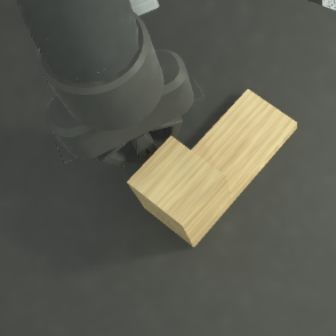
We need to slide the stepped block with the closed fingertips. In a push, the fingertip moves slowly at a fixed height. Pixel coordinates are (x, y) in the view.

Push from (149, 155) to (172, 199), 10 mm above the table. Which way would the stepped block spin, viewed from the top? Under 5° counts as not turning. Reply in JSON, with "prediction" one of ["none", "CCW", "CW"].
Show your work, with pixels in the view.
In the view, it goes mostly down.
The center of mass is at (198, 179). Projected to the push's height, it's at (200, 186).
The push's line passes left of the center of mass.
Pushing down, left of the center of mass, turns it counterclockwise.
Answer: {"prediction": "CCW"}
